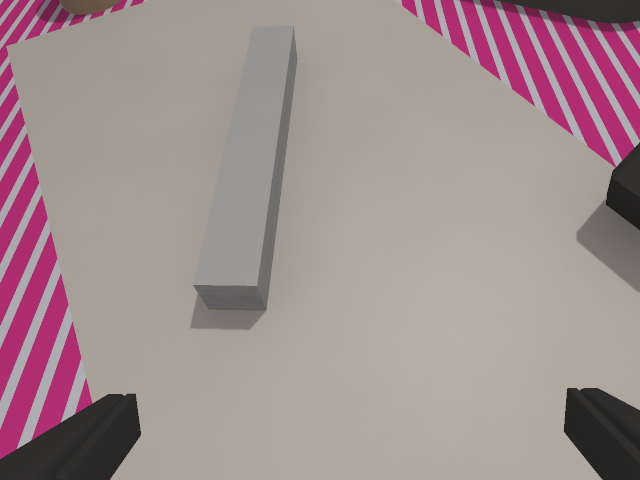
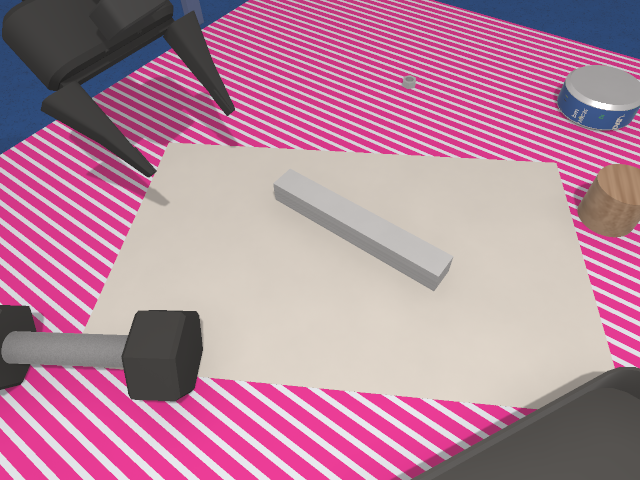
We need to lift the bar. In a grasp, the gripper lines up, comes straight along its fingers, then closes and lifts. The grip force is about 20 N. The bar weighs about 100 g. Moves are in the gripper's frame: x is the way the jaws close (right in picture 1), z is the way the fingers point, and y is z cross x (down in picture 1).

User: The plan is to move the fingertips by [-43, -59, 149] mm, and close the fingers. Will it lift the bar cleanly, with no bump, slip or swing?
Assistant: Yes.

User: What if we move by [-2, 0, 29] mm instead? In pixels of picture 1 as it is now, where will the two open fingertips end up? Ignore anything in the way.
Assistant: [176, 357] and [506, 351]

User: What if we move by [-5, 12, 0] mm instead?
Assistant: [125, 457] and [538, 455]

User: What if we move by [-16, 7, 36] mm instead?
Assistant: [144, 366] and [451, 362]

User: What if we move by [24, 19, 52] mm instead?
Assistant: [277, 374] and [555, 369]
